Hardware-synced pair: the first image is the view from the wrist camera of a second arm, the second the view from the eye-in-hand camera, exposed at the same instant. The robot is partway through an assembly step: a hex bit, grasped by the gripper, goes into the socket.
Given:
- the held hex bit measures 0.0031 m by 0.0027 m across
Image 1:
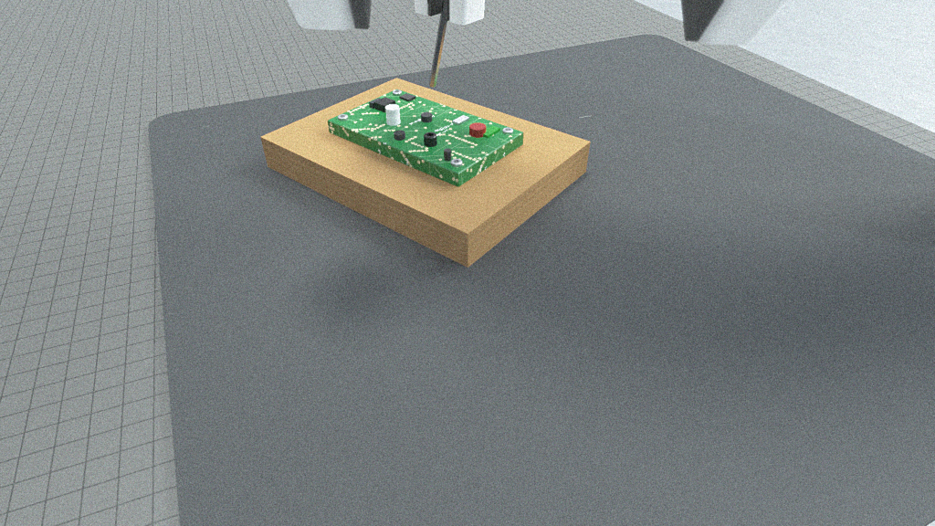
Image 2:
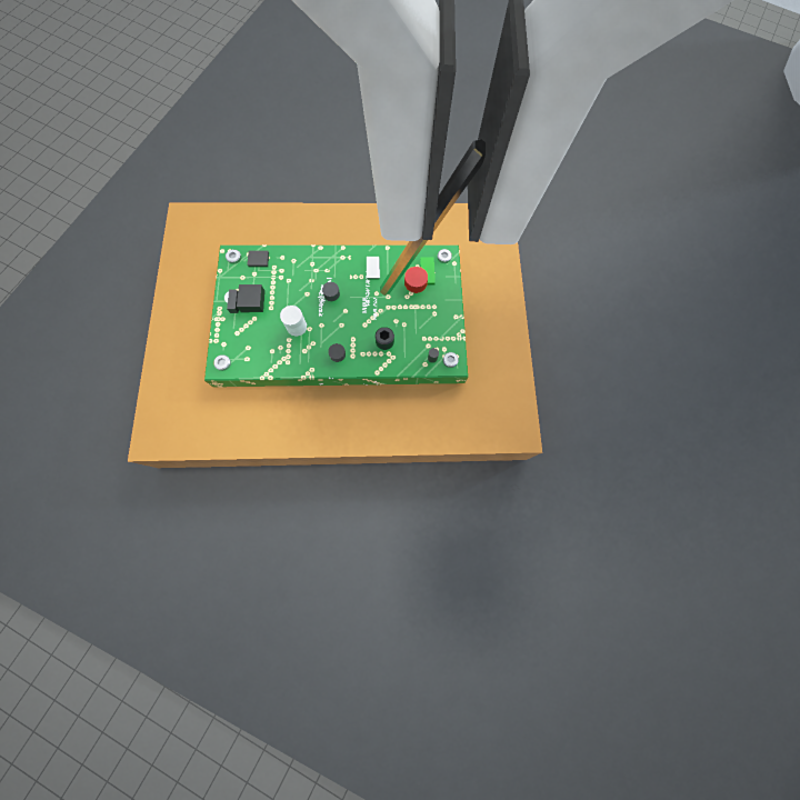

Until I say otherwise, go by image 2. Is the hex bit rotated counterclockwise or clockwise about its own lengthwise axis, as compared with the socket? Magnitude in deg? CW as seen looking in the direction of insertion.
Hard to tell from this view: somewhere between 10 deg clockwise and 19 deg counterclockwise. A closer look or another angle would help.
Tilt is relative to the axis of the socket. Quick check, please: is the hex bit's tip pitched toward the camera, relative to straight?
No
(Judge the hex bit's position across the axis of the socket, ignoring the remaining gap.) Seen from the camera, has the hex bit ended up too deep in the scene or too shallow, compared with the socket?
Too deep
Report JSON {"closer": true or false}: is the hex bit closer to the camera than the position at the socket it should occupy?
{"closer": false}
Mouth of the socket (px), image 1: (430, 134)
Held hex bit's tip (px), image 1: (432, 85)
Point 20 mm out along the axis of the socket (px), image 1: (428, 92)
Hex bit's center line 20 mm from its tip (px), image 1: (439, 45)
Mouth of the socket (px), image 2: (384, 335)
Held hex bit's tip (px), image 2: (384, 290)
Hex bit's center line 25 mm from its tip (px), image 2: (419, 238)
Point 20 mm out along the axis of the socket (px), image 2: (383, 302)
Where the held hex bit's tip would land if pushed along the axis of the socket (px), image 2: (386, 328)
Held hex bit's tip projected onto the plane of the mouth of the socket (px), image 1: (434, 133)
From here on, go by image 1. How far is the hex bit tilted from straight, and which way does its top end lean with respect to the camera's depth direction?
16 degrees, top end toward the camera
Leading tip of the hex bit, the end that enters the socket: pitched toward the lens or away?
Away
